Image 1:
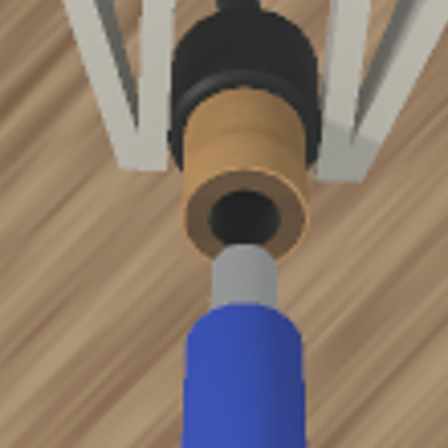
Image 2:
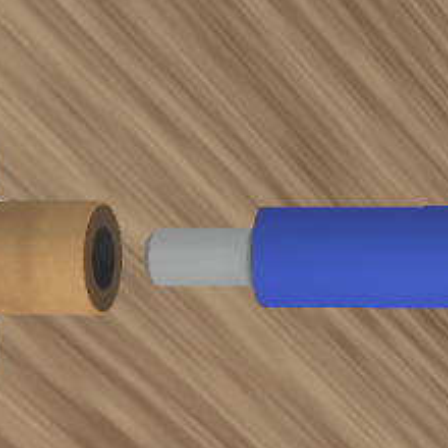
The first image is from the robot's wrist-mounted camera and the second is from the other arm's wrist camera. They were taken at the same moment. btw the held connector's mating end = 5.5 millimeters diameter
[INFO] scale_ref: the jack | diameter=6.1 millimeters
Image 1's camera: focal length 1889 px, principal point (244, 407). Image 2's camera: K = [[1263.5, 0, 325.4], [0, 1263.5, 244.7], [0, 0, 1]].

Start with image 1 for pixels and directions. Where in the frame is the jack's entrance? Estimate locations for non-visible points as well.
(244, 219)

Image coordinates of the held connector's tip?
(244, 264)

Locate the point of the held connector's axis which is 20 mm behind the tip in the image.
(244, 425)

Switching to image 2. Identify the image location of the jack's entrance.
(103, 257)

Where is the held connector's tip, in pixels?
(149, 256)

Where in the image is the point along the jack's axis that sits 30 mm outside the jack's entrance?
(420, 258)

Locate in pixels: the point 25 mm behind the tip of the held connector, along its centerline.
(411, 257)

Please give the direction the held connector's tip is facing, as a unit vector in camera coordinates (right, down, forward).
[-0.98, 0.00, 0.18]

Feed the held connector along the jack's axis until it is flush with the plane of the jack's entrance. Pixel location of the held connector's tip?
(109, 256)

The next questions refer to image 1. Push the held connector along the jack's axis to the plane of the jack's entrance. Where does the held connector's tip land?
(244, 236)

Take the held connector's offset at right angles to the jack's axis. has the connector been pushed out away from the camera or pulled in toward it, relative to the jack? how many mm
pushed out away from the camera, 2 mm

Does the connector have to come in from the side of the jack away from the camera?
Yes
